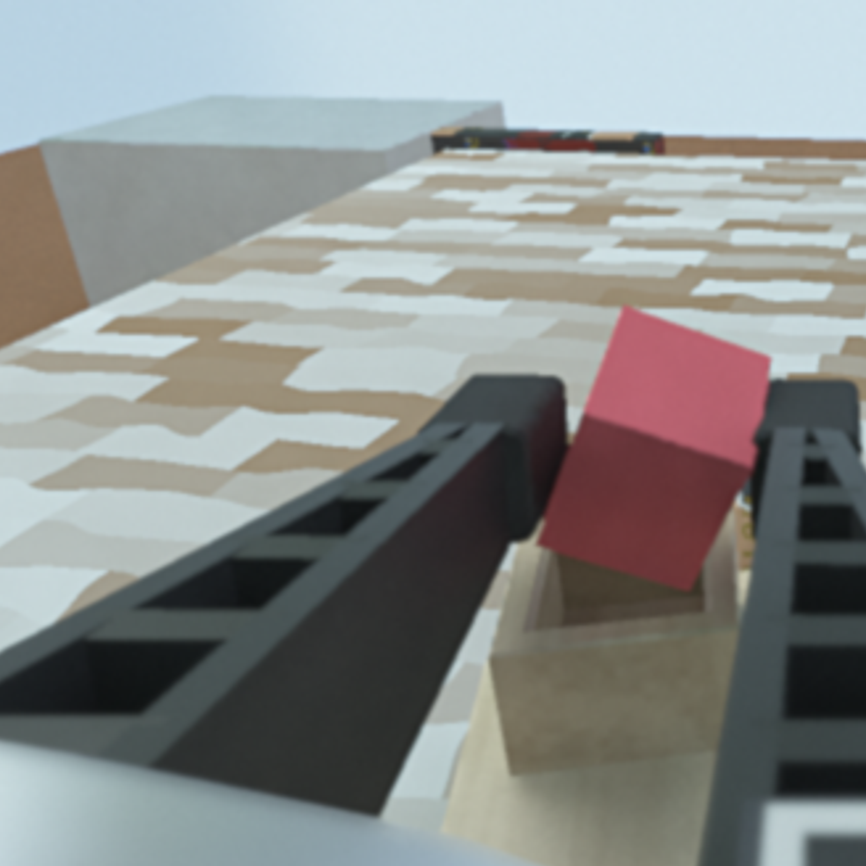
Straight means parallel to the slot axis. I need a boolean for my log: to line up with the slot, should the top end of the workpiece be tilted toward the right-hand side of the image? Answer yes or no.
no
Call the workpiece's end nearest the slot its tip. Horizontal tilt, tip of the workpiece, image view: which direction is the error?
Left
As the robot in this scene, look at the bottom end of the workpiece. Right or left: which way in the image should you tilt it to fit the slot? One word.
right
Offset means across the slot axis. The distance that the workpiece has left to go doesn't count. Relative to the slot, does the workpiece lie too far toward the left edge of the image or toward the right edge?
It lies too far toward the right edge.
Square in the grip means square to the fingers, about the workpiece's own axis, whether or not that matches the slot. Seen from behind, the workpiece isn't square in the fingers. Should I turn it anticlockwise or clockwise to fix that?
anticlockwise
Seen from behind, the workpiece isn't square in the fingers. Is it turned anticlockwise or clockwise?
clockwise
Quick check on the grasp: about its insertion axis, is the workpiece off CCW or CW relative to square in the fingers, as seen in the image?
CW
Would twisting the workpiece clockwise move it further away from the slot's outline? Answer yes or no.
Yes
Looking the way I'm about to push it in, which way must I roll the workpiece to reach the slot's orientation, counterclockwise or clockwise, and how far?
Counterclockwise, 8°.
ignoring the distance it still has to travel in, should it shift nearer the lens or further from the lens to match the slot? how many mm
nearer the lens, 1 mm
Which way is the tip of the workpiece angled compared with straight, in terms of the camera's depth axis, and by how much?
Away from the camera, 22°
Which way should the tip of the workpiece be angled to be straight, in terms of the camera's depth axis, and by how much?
Toward the camera, 22°
